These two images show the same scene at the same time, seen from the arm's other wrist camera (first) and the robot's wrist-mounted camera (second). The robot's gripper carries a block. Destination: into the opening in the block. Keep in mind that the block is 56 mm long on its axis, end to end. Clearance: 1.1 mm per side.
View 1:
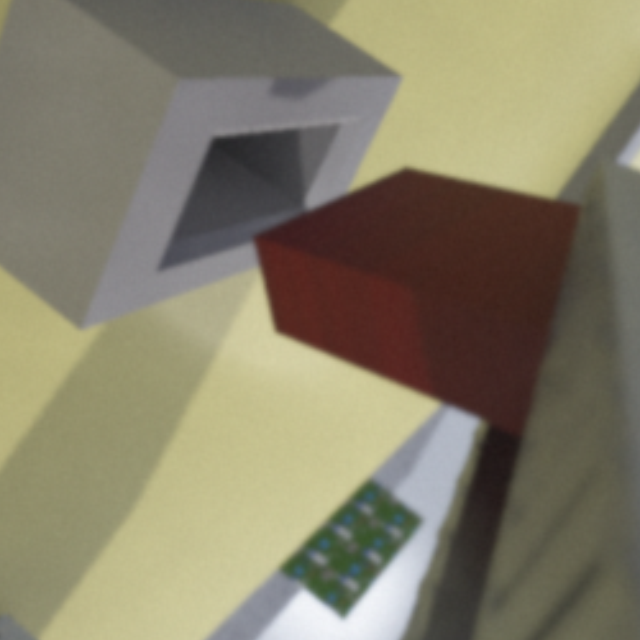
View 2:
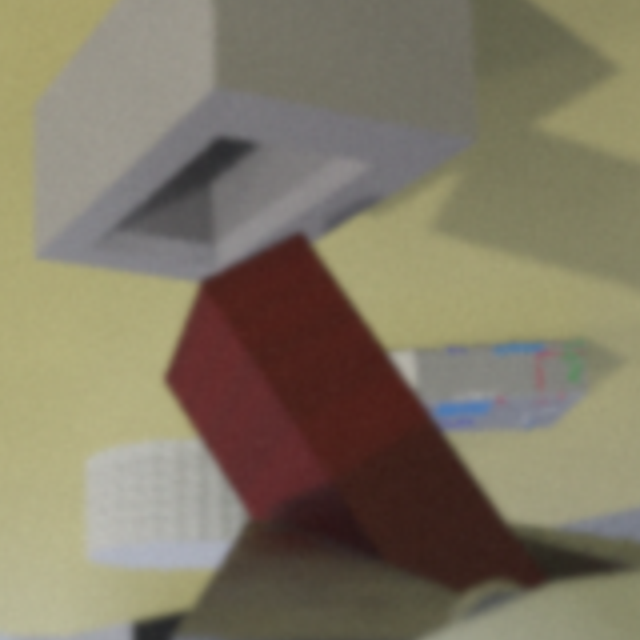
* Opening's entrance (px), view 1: [273, 185]
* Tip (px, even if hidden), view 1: [341, 242]
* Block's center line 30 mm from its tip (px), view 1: [546, 305]
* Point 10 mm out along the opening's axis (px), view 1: [335, 230]
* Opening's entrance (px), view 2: [219, 209]
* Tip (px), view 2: [224, 308]
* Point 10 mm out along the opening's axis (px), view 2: [221, 294]
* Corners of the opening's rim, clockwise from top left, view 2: [110, 244], [225, 147], [345, 169], [214, 260]
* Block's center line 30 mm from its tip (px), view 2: [377, 537]
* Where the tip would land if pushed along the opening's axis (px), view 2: [222, 205]
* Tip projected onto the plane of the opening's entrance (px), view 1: [266, 189]
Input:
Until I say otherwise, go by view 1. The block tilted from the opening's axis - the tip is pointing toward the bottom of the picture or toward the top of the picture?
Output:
Down
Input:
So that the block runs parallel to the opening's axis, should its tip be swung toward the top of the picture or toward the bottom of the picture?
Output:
Up
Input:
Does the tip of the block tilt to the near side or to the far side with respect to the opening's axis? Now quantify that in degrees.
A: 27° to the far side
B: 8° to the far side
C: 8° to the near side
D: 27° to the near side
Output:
A
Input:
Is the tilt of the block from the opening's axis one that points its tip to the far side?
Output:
Yes
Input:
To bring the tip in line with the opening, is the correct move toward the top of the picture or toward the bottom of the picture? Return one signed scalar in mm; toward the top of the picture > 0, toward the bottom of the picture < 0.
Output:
0.8
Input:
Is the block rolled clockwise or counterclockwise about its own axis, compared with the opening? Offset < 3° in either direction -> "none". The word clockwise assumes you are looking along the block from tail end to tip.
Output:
Counterclockwise
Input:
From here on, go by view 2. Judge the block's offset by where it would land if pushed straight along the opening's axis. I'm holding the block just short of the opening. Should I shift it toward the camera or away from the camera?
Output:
I should shift it away from the camera.
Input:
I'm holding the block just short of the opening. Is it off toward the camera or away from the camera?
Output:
It's off toward the camera.
